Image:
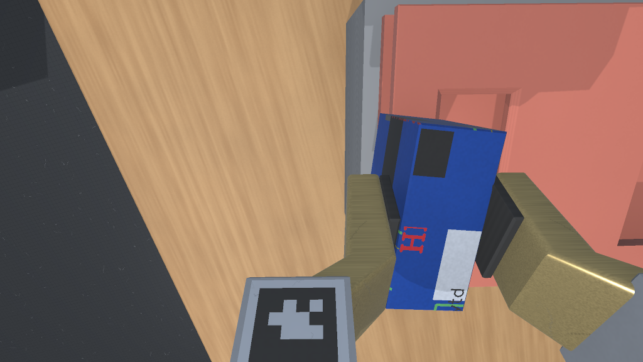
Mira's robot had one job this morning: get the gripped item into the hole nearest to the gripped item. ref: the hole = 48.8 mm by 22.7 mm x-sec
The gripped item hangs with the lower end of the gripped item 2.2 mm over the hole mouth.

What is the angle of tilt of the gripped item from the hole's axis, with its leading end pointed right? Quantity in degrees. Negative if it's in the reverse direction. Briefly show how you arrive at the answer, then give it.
Leading end at [398, 187]
30 mm back along its center line: [438, 221]
If it were straight, that would be at [430, 228]
The difference has a component of 8.0 px right
At about 4.01 px/mm, that's 8.0 / 4.01 = 2.0 mm
Its rear end leans asin(2.0 / 30) = 4° that way, so its leading end points left
So: -4
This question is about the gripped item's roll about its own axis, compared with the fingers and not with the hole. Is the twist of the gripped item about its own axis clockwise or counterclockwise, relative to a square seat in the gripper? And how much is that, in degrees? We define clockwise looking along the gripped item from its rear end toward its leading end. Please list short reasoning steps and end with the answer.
Across its leading end, its midline runs from [388, 249] to [410, 117]
Square in the fingers, that would run from [395, 249] to [402, 117]
So it's rolled about 7° clockwise
So: clockwise, 7°
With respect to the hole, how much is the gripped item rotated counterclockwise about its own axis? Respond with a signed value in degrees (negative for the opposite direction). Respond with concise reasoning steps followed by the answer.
Across its leading end, its midline runs from [388, 249] to [410, 117]
Matched to the hole, that would run from [395, 249] to [402, 117]
So it's rolled about 7° clockwise
So: -7
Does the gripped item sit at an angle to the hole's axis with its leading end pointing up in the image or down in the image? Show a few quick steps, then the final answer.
Leading end at [398, 187]
30 mm back along its center line: [438, 221]
If it were straight, that would be at [430, 228]
The difference has a component of 6.2 px up in the image
At about 3.7 px/mm, that's 6.2 / 3.7 = 1.7 mm
Its rear end leans asin(1.7 / 30) = 3° that way, so its leading end points down in the image
So: down
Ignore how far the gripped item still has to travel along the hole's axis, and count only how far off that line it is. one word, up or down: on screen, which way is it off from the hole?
down
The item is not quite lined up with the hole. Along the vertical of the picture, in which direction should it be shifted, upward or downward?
Upward
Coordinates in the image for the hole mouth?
[469, 169]
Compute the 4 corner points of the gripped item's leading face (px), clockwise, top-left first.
[380, 114], [440, 120], [414, 251], [360, 248]
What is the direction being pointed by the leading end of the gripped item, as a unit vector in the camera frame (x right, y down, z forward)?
[-0.10, -0.26, 0.96]
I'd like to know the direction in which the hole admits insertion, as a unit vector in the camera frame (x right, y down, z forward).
[-0.03, -0.31, 0.95]
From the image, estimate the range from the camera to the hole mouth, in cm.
12.1 cm
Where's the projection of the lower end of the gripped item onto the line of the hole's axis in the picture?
[472, 171]
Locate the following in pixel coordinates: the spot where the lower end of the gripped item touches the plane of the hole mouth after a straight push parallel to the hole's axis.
[397, 184]
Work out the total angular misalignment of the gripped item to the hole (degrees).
5°
